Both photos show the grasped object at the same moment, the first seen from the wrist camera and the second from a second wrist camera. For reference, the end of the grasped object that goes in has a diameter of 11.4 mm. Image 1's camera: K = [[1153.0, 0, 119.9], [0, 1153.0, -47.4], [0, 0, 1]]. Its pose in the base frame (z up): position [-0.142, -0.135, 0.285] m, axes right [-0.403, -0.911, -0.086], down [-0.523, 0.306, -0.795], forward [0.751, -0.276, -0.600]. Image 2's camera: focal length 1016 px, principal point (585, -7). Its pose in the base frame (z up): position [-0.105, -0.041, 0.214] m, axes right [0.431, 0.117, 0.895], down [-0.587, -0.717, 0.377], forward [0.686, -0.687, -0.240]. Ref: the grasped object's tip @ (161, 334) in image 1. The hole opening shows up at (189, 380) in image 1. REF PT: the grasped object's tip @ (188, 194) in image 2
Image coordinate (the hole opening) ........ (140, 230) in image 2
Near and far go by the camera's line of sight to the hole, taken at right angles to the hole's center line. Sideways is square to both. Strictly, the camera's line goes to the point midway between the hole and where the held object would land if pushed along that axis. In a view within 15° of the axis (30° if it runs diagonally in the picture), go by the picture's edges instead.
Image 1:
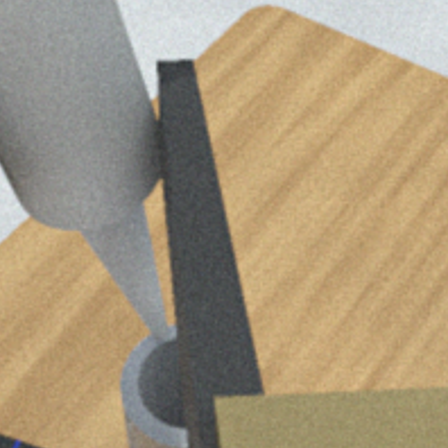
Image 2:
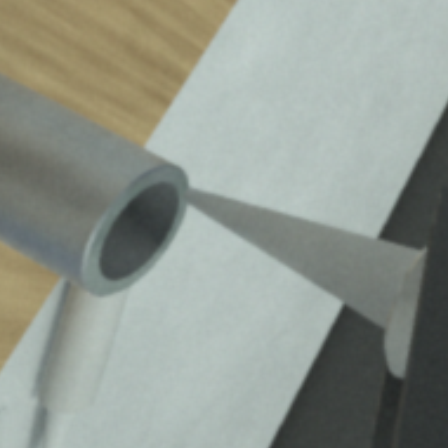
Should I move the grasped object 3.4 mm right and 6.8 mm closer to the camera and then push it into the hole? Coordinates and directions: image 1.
Not yet. Swing the grasped object's tail end 9° right and 5° farther from the camera, pivoting on its leading end. Then make that move, and push it straight in.
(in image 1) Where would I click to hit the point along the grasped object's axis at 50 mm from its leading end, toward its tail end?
(71, 122)
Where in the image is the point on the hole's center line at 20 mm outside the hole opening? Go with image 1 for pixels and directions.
(182, 294)
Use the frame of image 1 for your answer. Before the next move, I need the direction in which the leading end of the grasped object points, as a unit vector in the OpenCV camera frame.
[0.24, 0.72, 0.65]
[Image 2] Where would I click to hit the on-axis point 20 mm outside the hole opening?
(257, 294)
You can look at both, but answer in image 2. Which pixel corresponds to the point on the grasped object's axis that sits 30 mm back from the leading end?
(356, 269)
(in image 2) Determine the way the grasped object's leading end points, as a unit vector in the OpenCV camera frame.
[-0.89, -0.26, 0.37]
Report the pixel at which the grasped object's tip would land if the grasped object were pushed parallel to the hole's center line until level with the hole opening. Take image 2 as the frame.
(177, 189)
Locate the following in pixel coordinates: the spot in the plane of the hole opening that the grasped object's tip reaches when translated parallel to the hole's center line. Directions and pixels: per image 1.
(162, 342)
